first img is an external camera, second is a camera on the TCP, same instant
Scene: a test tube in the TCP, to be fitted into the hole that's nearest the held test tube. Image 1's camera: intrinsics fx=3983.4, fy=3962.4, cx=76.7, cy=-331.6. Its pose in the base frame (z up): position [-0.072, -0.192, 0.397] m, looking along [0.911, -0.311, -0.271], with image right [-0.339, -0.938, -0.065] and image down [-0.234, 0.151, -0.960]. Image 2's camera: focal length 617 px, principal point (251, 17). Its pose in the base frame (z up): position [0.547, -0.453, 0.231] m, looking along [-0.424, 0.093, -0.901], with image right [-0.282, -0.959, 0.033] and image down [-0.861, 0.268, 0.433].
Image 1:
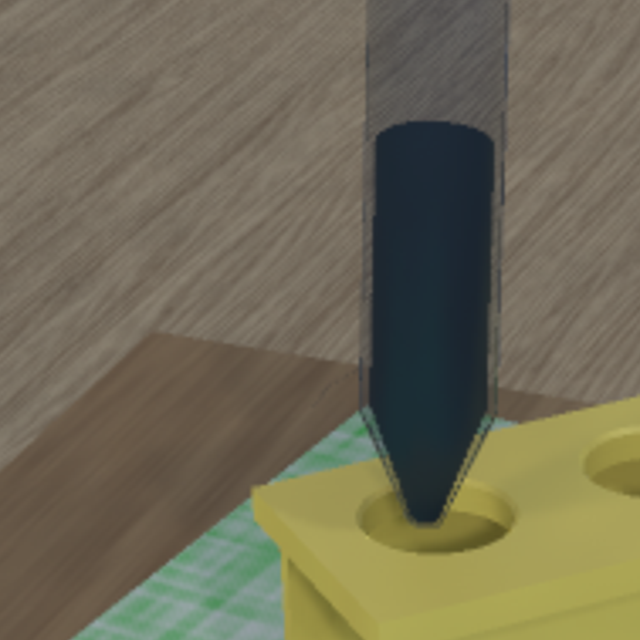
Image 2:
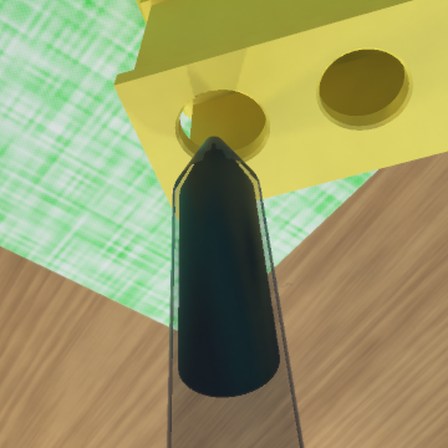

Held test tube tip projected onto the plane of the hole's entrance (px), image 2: (213, 141)
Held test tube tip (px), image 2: (213, 144)
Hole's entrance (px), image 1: (437, 514)
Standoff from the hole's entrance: 1.2 mm
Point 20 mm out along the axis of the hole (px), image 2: (222, 178)

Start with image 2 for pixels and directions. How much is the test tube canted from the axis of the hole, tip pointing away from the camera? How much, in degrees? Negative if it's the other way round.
0
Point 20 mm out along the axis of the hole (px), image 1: (432, 400)
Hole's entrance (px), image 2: (222, 129)
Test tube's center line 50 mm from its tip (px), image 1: (432, 228)

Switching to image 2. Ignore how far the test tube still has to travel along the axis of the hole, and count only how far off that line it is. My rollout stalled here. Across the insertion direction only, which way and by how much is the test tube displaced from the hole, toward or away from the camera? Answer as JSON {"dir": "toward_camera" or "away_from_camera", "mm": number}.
{"dir": "away_from_camera", "mm": 4.2}

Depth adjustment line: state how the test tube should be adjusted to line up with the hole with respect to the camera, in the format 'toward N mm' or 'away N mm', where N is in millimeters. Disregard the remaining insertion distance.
toward 4.2 mm

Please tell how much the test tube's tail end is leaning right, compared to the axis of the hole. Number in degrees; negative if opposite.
4
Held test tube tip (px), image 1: (424, 521)
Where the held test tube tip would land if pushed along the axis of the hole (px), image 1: (425, 528)

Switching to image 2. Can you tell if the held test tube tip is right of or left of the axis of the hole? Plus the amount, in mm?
Left, 2.4 mm

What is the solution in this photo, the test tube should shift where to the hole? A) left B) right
B
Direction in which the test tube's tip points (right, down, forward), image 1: [0.00, 0.96, 0.27]
